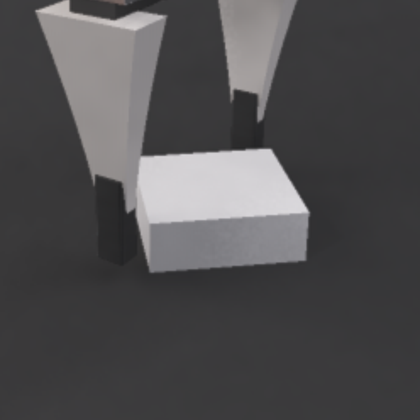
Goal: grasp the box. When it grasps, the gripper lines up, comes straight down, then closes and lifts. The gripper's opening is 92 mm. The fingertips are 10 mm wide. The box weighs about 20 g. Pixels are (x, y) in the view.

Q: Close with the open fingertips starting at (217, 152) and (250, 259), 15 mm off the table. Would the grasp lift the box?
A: Yes
